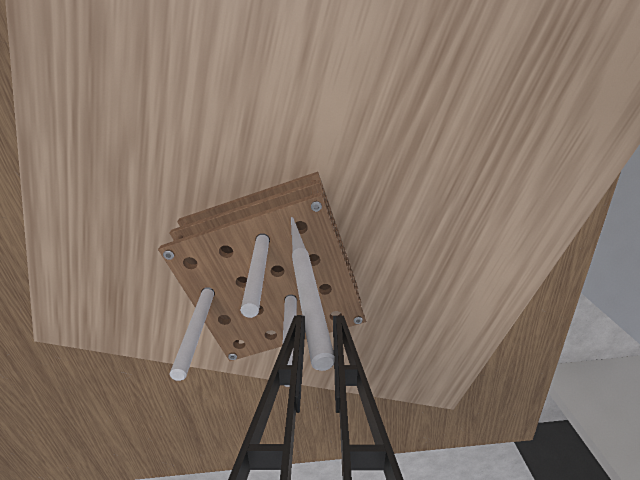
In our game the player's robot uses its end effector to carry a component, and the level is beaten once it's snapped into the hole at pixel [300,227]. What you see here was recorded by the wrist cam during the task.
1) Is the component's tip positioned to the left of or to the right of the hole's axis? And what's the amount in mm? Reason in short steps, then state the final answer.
Tip at x=292, y=218, hole at x=300, y=227
Gap along the axis ≈ 6.0 mm
Pushed straight in, it lands at x=292, y=214
Its miss has a component of 8.2 px left
Scale that way ≈ 1.55 px/mm
Offset = 8.2 / 1.55 = 5.3 mm
Answer: left, 5.3 mm
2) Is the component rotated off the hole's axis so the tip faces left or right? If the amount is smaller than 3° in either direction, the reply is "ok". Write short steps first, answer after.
Tip at x=292, y=218
50 mm back along its center line: x=301, y=260
If it were straight, that would be at x=290, y=259
The difference has a component of 10.9 px right
At about 1.98 px/mm, that's 10.9 / 1.98 = 5.5 mm
Its tail end leans asin(5.5 / 50) = 6° that way, so its tip points left
Answer: left
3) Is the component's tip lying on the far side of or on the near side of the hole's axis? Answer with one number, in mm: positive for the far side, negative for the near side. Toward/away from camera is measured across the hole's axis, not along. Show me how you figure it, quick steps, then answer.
Tip at x=292, y=218, hole at x=300, y=227
Gap along the axis ≈ 6.0 mm
Pushed straight in, it lands at x=292, y=214
Its miss has a component of 13.3 px to the near side
Scale that way ≈ 1.4 px/mm
Offset = 13.3 / 1.4 = 9.5 mm
Answer: -9.5
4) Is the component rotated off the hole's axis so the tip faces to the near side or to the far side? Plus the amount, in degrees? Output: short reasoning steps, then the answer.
If it were straight, the component would be seen about 25° from end-on
It's seen about 26° from end-on
Its tail end leans 26 - 25 = 1° to the far side, so its tip points to the near side
Answer: near side, 1°
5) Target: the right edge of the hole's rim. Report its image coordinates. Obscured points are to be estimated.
x=307, y=227
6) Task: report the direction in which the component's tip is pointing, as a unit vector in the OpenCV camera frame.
[-0.16, -0.48, 0.86]
